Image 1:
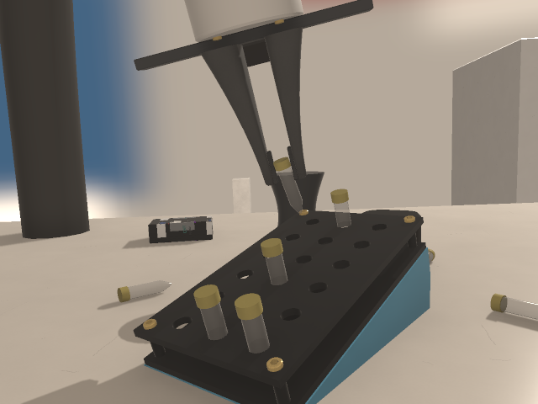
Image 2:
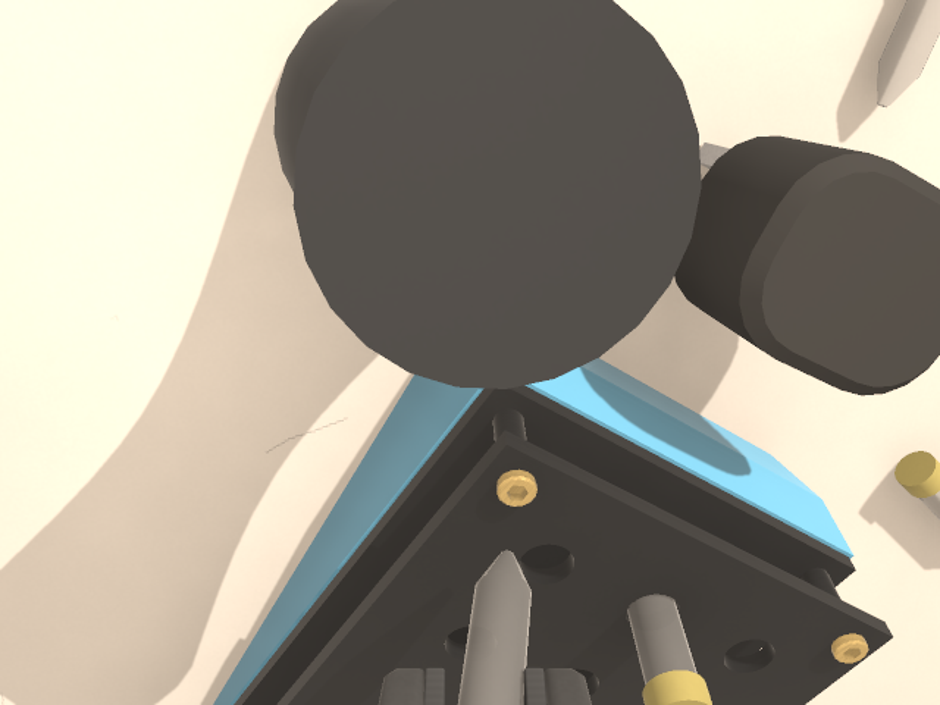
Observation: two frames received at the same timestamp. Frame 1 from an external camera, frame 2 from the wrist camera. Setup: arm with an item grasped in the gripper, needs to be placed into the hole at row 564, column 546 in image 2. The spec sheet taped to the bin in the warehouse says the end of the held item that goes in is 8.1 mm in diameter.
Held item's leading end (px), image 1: (300, 212)
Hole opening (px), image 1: (312, 221)
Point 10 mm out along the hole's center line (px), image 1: (309, 206)
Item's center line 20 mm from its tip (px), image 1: (289, 183)
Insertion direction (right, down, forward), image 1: [0.20, 0.92, 0.34]
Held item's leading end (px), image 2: (507, 555)
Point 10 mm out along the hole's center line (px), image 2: (554, 615)
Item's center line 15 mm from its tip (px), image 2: (498, 636)
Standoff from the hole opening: 4.4 mm
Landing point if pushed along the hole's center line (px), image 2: (504, 533)
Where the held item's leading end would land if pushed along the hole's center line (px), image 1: (301, 219)

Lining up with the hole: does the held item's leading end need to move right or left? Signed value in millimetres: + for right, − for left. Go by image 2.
5.8

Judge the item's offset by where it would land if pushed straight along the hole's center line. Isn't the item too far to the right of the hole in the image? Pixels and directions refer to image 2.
No

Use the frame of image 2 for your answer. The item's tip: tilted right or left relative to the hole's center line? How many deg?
9° right

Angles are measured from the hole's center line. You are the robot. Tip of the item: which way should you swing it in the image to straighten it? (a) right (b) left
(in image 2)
b

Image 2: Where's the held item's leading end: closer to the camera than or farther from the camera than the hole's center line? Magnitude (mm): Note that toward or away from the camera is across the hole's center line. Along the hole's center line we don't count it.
7.7 mm closer
